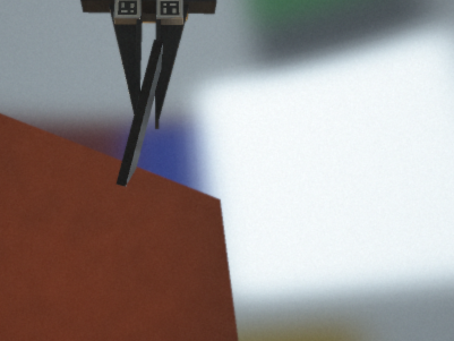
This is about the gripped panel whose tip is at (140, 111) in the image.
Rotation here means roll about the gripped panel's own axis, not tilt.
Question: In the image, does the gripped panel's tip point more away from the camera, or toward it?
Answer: toward
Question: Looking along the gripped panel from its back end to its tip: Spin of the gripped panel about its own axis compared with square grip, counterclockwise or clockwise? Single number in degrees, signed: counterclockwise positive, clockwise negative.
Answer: +14
